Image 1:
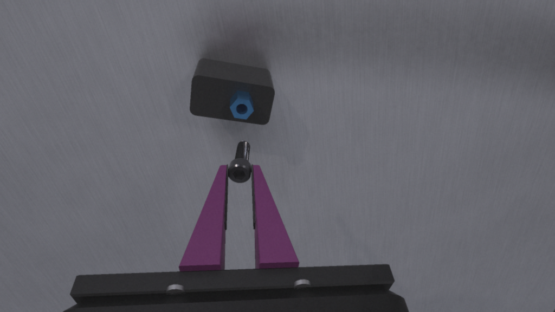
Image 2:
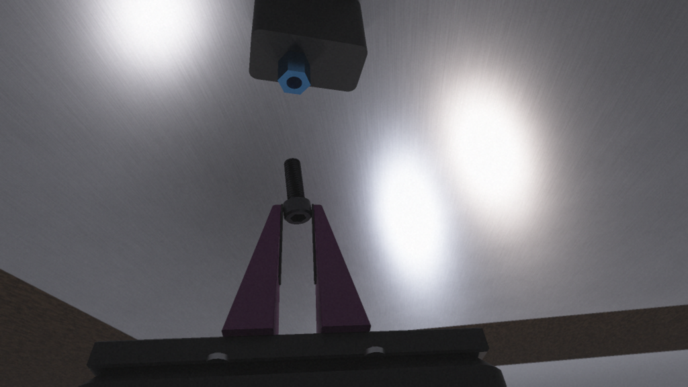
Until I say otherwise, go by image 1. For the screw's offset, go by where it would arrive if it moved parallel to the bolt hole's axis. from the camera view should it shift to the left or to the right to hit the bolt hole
to the left

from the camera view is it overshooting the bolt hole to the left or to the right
to the right

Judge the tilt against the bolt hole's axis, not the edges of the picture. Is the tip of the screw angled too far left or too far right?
Too far right
